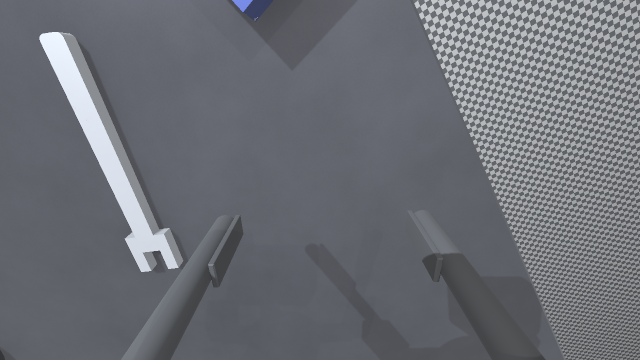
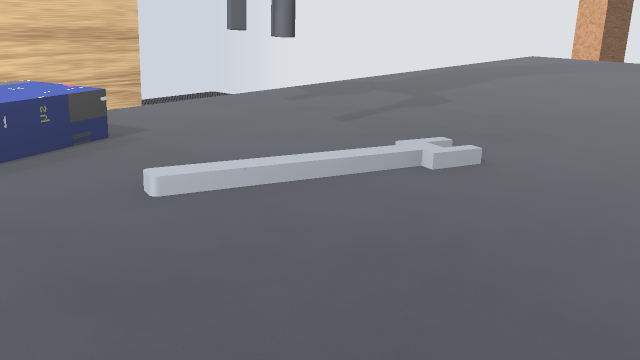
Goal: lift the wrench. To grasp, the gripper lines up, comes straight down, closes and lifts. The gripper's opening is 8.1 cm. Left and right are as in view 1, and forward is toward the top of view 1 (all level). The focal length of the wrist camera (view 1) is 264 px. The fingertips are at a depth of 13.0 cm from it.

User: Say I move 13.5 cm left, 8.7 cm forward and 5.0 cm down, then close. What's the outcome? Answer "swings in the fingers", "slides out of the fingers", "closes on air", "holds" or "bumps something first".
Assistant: holds

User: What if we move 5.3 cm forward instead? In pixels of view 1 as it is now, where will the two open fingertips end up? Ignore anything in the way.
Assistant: (227, 114) and (422, 108)

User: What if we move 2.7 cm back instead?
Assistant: (248, 267) and (399, 263)

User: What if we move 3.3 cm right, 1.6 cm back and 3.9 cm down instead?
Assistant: (310, 213) and (434, 209)
